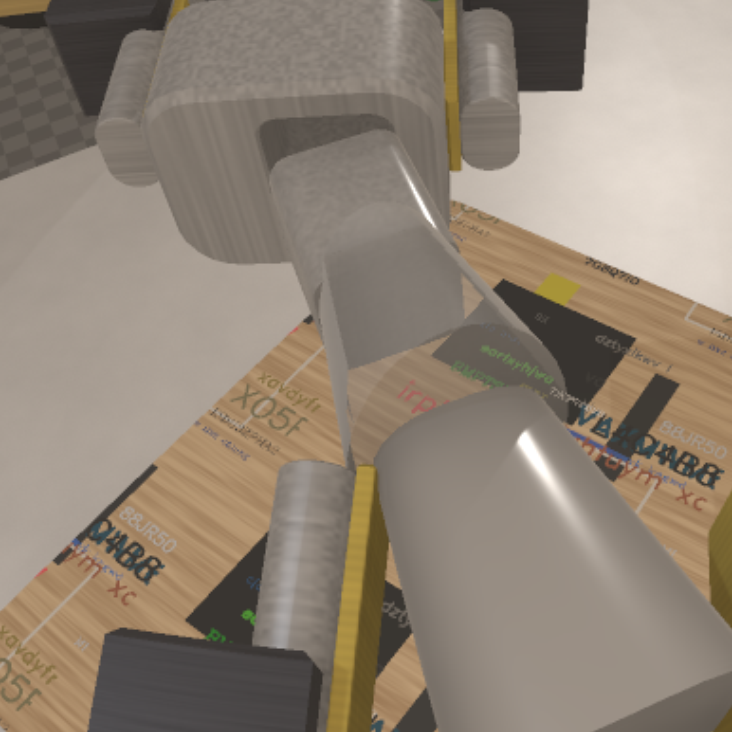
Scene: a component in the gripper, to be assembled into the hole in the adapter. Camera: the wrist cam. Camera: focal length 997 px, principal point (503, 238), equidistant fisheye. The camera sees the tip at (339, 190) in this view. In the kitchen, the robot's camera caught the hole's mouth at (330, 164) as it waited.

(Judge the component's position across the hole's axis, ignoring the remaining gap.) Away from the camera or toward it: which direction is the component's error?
Toward the camera.
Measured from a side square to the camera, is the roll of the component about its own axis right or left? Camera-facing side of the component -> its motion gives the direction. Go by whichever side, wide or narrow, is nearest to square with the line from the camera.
Right
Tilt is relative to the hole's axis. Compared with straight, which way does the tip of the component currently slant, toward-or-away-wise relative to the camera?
Away from the camera
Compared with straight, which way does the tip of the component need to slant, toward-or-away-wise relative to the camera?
Toward the camera
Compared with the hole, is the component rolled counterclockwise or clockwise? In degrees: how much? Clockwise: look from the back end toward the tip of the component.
0°
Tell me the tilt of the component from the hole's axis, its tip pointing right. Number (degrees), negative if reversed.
-19
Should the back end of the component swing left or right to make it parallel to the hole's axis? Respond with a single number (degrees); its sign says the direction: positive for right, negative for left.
-19
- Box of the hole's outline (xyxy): [254, 115, 400, 208]
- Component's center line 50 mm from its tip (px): (500, 534)
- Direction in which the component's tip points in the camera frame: [-0.40, -0.67, 0.63]
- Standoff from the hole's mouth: 5 mm
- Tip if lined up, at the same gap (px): (327, 197)
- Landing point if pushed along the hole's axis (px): (341, 157)
